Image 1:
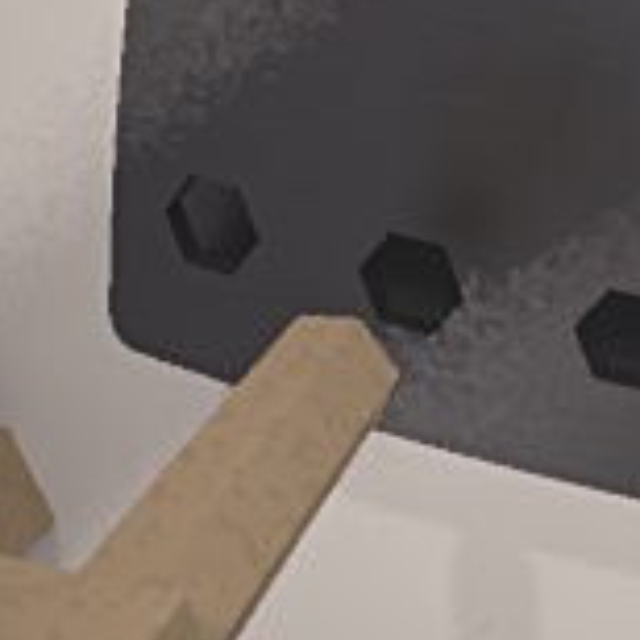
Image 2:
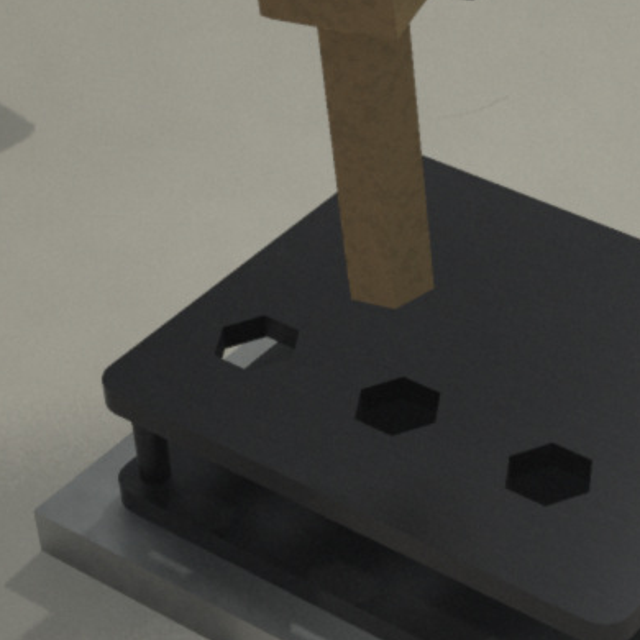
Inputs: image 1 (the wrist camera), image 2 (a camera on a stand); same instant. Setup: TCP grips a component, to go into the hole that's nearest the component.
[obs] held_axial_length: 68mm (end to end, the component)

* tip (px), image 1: (339,368)
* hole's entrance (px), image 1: (410,284)
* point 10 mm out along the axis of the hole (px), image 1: (382,317)
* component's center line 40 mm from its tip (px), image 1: (157,611)
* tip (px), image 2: (390,278)
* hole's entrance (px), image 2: (397,405)
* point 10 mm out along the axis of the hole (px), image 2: (394,352)
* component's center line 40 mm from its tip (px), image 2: (364,39)
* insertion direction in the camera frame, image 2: [0.02, 0.76, 0.65]
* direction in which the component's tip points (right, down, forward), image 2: [0.06, 0.73, 0.68]
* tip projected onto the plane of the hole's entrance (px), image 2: (397,405)
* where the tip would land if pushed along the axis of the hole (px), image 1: (410,284)
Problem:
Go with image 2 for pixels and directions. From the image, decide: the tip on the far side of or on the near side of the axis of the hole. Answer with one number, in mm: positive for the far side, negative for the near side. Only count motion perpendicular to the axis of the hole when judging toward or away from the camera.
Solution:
0.0
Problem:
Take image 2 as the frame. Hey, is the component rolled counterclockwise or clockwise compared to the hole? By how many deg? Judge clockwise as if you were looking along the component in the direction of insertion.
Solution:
counterclockwise, 14 deg
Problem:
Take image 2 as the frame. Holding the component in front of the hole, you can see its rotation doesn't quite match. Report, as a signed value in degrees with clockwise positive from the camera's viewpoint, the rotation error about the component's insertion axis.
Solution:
-14 degrees
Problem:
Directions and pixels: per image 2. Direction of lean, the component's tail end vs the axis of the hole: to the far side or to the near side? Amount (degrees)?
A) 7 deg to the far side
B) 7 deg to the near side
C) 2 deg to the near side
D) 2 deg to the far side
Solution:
C
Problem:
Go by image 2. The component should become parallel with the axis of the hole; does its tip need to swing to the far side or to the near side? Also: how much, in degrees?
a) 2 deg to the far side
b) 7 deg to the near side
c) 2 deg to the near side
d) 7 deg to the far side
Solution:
c
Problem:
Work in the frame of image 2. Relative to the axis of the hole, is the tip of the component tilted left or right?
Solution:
right
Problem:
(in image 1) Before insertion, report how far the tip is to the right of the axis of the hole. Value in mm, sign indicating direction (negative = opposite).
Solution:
0.0
